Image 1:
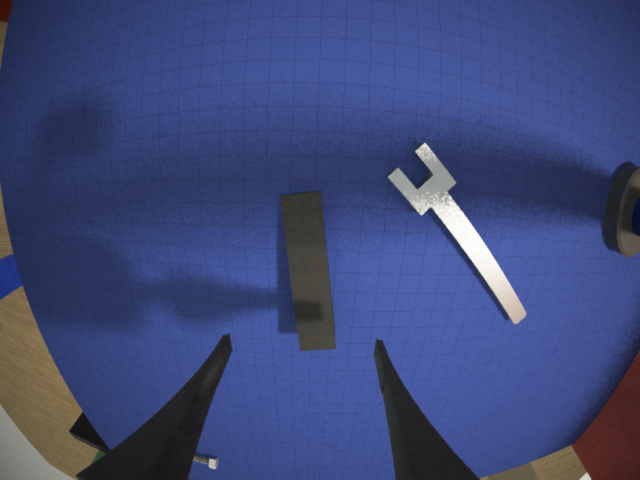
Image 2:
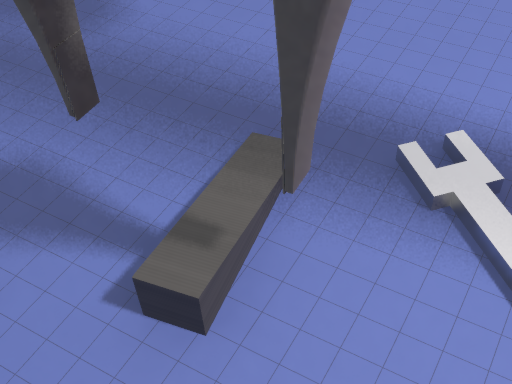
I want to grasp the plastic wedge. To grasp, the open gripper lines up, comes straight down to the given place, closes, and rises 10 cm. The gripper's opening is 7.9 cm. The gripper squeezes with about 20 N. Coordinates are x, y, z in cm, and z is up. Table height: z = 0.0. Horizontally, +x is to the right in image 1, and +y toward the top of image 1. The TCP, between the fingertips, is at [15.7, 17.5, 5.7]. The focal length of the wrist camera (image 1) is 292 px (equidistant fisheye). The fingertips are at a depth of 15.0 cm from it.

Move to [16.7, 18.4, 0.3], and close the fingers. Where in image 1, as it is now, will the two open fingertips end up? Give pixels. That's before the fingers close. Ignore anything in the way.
[264, 284] and [378, 287]

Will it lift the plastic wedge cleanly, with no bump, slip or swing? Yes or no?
Yes

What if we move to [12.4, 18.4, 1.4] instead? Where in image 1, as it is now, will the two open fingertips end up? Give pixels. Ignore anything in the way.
[201, 288] and [316, 294]
